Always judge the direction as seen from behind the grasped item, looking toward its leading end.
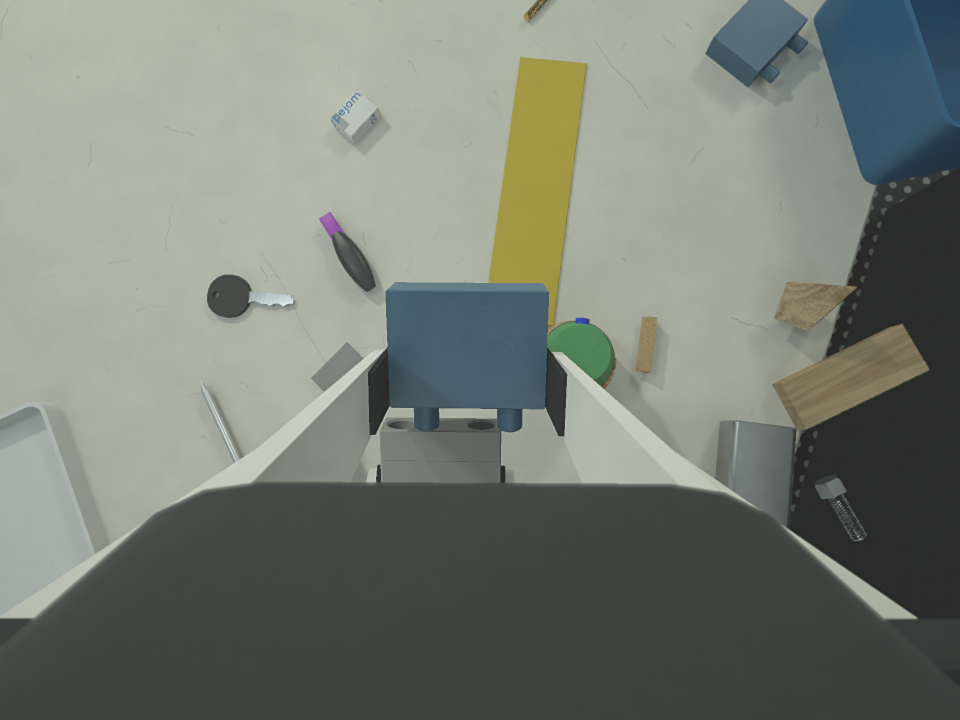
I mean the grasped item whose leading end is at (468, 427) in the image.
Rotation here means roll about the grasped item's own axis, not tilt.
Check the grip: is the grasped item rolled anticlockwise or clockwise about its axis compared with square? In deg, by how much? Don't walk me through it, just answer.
1.8° clockwise
